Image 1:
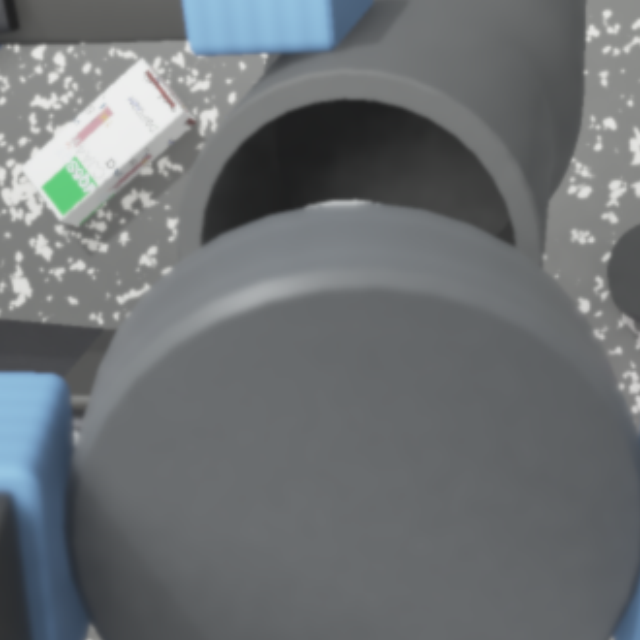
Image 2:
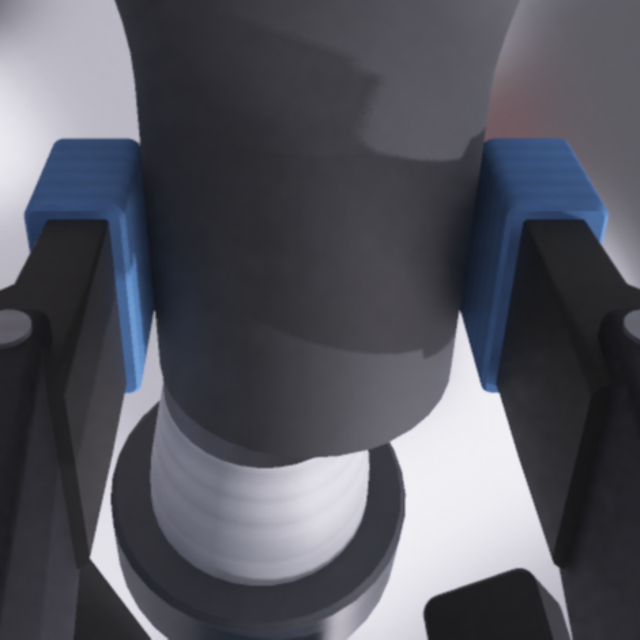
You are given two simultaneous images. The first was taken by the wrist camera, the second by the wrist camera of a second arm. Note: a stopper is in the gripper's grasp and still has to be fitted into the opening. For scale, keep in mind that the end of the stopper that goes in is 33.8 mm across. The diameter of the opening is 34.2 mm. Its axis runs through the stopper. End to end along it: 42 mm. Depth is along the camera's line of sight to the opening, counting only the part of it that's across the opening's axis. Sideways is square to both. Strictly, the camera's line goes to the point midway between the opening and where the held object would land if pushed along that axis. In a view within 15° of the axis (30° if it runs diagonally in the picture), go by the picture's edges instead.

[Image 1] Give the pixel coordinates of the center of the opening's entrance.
[356, 260]
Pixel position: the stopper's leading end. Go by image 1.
[349, 329]
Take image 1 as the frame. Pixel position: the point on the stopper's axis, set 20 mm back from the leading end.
[353, 419]
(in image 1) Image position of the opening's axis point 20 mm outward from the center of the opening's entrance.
[325, 335]
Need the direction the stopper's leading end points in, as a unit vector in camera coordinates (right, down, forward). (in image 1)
[-0.03, -0.54, 0.84]
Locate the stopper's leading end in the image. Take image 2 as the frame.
[263, 380]
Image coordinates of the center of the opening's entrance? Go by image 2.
[305, 350]
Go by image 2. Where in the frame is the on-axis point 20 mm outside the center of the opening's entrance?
[302, 451]
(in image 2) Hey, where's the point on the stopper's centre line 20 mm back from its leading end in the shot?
[260, 459]
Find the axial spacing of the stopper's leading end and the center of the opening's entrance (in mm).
5
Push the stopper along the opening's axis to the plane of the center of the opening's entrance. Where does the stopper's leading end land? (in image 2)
[263, 352]
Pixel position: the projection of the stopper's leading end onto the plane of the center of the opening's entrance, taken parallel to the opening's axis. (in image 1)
[356, 310]
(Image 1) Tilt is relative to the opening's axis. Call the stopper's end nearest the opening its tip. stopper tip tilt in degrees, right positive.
-10
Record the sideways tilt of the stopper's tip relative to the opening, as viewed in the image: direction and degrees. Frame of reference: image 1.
Left, 10°
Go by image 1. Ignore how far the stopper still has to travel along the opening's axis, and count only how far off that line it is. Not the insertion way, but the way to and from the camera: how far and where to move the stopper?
5 mm closer to the camera
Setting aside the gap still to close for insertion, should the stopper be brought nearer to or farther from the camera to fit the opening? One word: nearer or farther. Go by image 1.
nearer
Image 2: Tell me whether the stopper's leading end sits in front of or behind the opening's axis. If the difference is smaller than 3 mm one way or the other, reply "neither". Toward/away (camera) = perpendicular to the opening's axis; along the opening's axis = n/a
neither
